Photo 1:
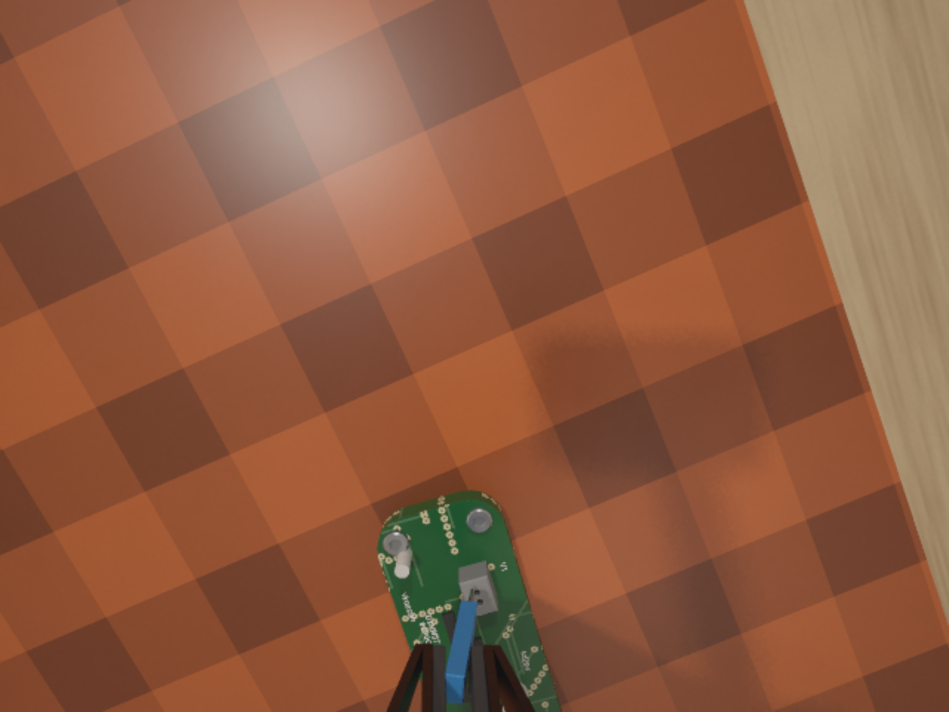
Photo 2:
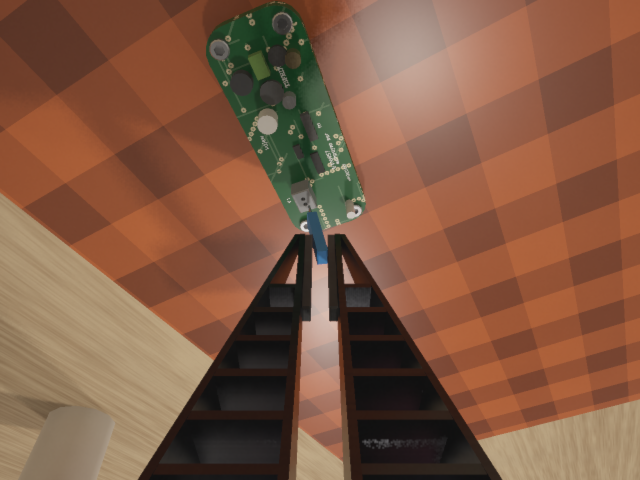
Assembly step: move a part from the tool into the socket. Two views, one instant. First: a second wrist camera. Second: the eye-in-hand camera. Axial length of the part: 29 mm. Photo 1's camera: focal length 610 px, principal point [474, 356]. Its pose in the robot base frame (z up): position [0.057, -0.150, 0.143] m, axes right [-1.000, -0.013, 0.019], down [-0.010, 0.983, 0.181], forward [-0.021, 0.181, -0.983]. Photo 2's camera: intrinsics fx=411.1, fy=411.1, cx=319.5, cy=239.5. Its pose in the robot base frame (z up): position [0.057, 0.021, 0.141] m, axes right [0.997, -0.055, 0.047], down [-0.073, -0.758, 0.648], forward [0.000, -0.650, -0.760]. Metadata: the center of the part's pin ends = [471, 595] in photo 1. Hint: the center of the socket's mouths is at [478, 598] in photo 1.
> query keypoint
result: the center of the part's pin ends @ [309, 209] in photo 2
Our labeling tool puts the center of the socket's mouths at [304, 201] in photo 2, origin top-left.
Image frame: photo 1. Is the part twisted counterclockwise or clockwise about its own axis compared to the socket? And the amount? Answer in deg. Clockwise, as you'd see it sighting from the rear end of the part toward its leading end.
clockwise, 20°

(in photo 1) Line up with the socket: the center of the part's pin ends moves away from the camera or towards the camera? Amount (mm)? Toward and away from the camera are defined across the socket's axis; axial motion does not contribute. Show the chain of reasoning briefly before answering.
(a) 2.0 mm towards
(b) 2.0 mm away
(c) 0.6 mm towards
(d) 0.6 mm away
Photo 1: leading end at [471, 595], socket at [478, 598]
Photo 2: leading end at [309, 209], socket at [304, 201]
Let g be the gap along the axis, d the offset away from photo 1's camera, and s the offset to the right in photo 1
s ≈ -1.5 mm
In photo 1 it looks -0.5 mm out along the axis: 0.53 g + 0.85 d + 0.01 s = -0.5
In photo 2 it looks 2.8 mm out along the axis: 0.58 g - 0.81 d + 0.08 s = 2.8
Solving: g = 2.3 mm, d = -2.0 mm
So: b

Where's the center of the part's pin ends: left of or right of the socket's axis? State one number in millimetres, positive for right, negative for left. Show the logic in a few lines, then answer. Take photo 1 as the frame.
Leading end at [471, 595], socket at [478, 598]
Gap along the axis ≈ 2.3 mm
Pushed straight in, it lands at [471, 590]
Its miss has a component of 6.7 px left
Scale that way ≈ 4.3 px/mm
Offset = 6.7 / 4.3 = 1.6 mm
So: -1.6

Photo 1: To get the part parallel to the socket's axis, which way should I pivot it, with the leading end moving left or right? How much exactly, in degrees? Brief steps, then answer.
Leading end at [471, 595]
20 mm back along its center line: [460, 656]
If it were straight, that would be at [473, 653]
The difference has a component of 13.3 px left
At about 5.09 px/mm, that's 13.3 / 5.09 = 2.6 mm
Its rear end leans asin(2.6 / 20) = 7° that way, so its leading end points right
So: left, 7°

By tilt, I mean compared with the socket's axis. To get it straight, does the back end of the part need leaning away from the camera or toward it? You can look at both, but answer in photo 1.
Toward the camera

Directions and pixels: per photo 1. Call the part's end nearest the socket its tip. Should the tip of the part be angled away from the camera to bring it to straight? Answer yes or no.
yes

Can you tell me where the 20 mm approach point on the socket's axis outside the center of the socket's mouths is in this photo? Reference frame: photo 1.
[481, 655]

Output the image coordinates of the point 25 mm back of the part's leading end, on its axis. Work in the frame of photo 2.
[320, 250]

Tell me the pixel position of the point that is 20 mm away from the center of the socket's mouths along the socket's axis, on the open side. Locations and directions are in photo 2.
[305, 235]

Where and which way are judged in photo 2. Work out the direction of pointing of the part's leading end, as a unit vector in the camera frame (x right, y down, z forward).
[-0.17, -0.60, 0.78]

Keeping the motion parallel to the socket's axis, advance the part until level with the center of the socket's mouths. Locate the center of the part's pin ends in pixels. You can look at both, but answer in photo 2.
[309, 205]

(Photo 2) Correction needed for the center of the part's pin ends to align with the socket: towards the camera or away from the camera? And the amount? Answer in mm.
towards, 1.9 mm

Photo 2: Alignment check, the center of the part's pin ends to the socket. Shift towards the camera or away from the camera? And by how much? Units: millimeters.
towards, 1.9 mm

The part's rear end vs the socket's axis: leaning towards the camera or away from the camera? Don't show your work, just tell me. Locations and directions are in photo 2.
towards
